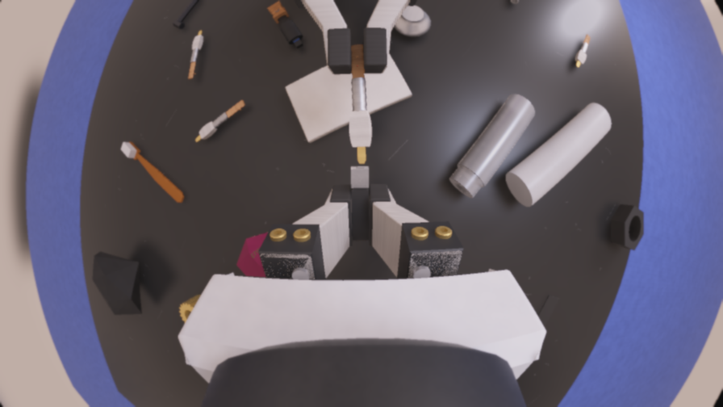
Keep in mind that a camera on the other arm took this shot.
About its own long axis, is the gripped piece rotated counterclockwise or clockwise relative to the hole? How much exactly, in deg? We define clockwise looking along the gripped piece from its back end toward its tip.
Can't tell exactly from this view: probably between 32 degrees clockwise and 26 degrees counterclockwise. I'd look again from closer, or from another side.
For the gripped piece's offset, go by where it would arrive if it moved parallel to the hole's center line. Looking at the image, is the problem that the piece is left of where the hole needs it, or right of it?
It's right of it.
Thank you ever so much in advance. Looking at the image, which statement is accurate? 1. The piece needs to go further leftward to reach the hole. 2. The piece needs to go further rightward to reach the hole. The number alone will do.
1
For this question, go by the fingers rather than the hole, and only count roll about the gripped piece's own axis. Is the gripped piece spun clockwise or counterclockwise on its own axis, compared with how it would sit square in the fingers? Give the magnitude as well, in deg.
Can't tell exactly from this view: probably between 52 degrees clockwise and 6 degrees counterclockwise. A closer look or another angle would help.
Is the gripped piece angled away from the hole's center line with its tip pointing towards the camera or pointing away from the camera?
towards
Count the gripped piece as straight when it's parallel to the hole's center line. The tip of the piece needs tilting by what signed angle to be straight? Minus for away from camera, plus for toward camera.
-11°
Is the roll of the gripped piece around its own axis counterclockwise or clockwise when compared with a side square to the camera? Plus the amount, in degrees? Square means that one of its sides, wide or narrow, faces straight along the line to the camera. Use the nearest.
Hard to tell from this view: probably between 61 degrees clockwise and 3 degrees clockwise. A closer look or another angle would help.
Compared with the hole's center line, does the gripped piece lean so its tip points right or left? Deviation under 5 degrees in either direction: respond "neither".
neither
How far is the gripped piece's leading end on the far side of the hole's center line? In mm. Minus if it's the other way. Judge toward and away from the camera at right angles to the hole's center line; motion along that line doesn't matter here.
0.1
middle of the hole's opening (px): (359, 167)
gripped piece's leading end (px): (361, 163)
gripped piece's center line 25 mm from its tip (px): (359, 107)
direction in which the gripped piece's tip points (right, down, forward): [0.04, 0.98, 0.17]
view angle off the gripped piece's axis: 89 degrees
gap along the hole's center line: 1.9 mm
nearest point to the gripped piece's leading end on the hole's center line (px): (359, 163)
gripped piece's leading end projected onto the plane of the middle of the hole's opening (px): (362, 167)
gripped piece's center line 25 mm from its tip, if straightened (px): (361, 106)
